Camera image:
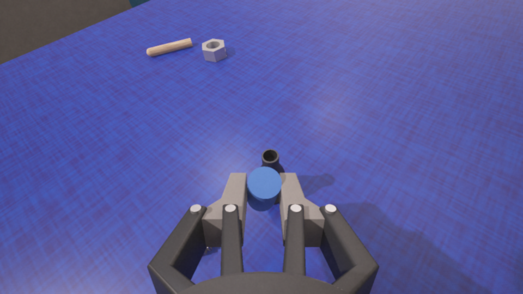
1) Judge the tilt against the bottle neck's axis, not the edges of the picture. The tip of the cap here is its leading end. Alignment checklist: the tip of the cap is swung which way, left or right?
left

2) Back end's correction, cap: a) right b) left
b

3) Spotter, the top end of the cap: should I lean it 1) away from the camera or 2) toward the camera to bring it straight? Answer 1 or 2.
1

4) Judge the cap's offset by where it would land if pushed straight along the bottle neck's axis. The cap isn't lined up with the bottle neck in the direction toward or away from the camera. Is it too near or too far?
Too near

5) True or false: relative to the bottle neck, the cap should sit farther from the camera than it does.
True

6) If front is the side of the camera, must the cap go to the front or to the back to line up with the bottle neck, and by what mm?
To the back, 33.5 mm.

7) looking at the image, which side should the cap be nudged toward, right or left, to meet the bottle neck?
right
